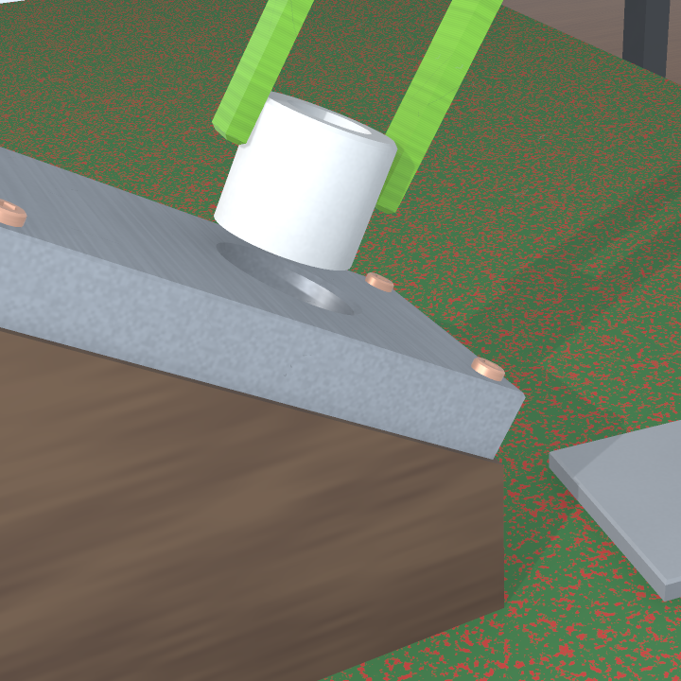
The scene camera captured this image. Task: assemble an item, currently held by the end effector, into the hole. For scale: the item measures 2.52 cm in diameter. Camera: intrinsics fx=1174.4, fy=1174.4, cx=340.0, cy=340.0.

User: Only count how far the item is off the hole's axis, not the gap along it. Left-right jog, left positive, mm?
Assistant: -4 mm
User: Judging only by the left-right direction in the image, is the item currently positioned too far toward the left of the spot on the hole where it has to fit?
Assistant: Yes
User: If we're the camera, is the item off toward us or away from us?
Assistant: away from us
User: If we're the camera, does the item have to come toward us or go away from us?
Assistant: toward us
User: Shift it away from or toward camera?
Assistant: Toward
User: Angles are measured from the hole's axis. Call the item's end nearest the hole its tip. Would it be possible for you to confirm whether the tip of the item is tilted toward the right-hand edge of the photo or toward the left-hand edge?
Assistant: It is tilted toward the right-hand edge.
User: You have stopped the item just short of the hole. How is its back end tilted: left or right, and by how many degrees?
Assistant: Left, 3.8°
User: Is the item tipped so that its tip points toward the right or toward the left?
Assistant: Its tip points toward the right.
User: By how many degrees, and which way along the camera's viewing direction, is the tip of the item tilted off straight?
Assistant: 3.0° away from the camera
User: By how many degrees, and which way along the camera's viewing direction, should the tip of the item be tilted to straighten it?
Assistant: 3.0° toward the camera
